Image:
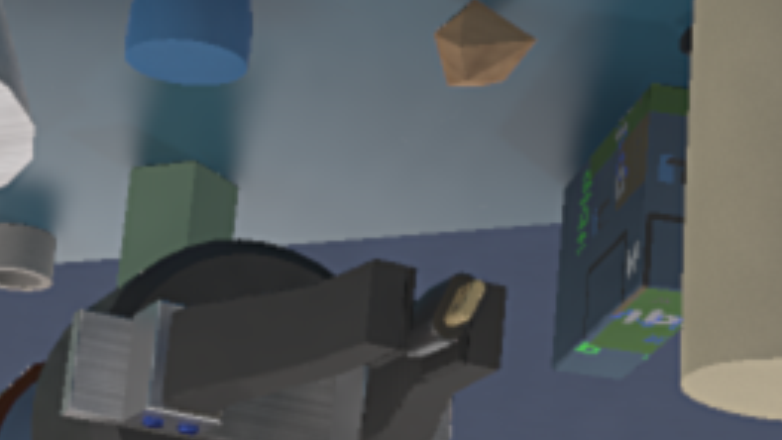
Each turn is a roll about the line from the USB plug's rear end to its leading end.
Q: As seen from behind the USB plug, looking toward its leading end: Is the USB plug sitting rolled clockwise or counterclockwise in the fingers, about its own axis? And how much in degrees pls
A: counterclockwise, 21°

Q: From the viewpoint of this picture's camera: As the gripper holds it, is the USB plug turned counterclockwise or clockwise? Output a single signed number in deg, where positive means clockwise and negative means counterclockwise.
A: 21

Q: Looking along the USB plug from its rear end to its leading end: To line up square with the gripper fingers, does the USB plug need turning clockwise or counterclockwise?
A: clockwise
